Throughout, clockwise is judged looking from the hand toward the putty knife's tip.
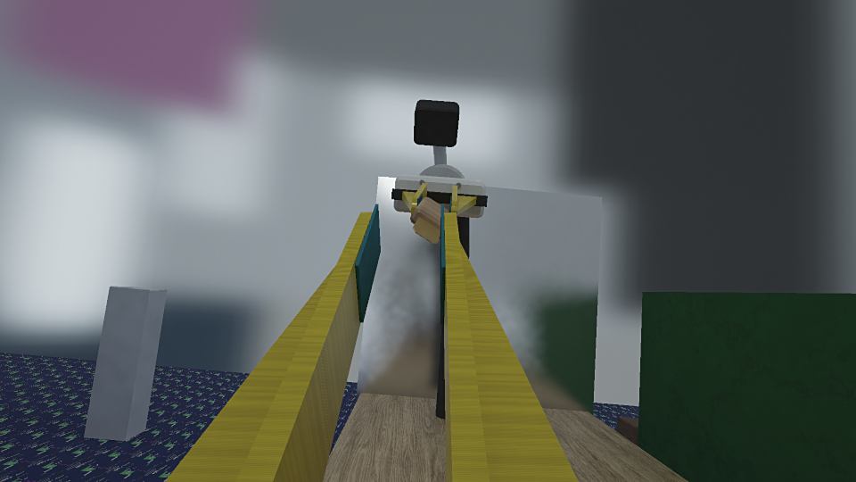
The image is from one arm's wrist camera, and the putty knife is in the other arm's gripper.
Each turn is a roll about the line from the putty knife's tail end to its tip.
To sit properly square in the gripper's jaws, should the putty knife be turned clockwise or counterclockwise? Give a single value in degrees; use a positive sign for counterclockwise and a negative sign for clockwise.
-28

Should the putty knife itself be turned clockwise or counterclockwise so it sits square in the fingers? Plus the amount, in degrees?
28 degrees clockwise
